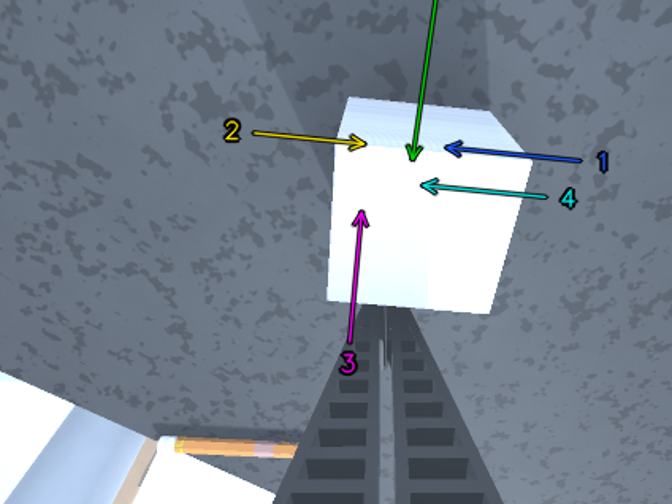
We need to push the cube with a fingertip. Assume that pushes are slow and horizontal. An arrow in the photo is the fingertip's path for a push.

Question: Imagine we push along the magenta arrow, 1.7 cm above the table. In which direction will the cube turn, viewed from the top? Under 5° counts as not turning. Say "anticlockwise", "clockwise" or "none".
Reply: clockwise
